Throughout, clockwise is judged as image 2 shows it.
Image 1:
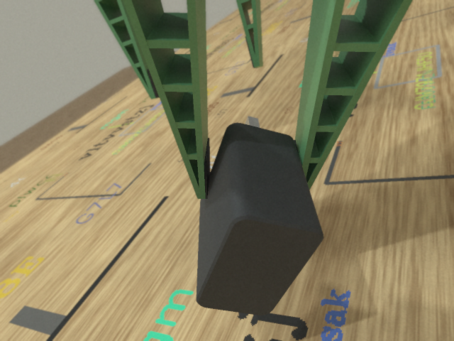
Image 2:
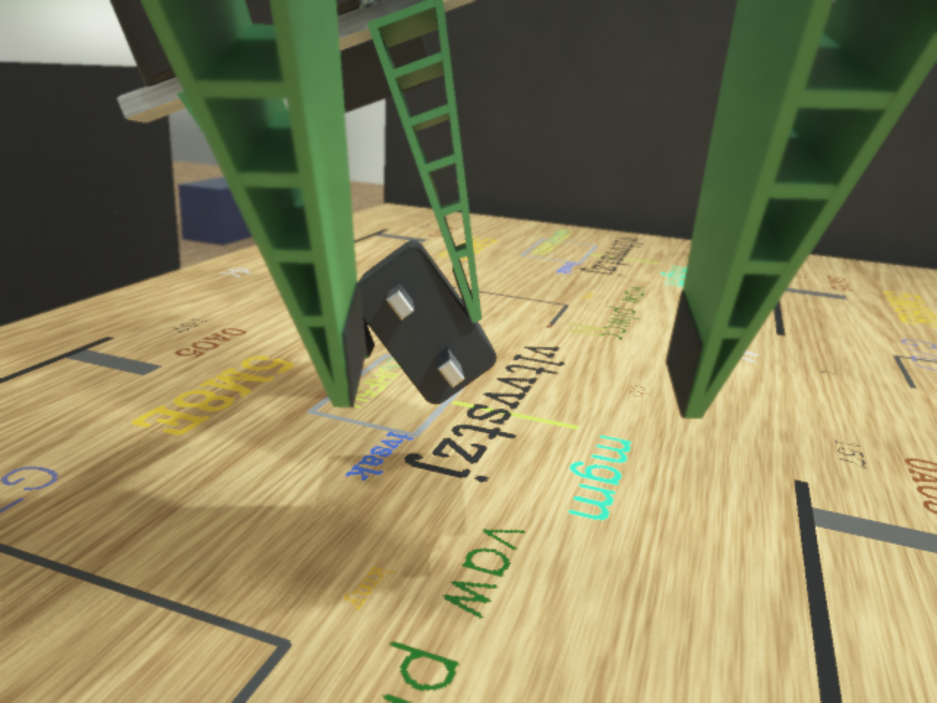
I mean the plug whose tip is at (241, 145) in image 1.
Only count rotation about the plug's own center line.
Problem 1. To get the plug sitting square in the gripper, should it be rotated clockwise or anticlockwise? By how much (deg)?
17° clockwise

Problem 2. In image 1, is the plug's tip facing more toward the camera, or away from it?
Away

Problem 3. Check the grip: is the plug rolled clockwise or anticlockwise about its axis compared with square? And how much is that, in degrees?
17° anticlockwise
